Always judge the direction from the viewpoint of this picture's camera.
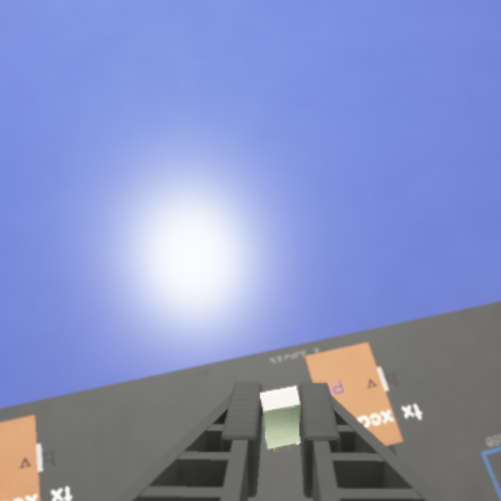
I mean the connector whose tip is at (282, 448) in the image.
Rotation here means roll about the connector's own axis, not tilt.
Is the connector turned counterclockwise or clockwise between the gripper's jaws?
Counterclockwise
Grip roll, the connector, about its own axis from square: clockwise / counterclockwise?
Counterclockwise
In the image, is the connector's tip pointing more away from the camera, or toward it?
Away
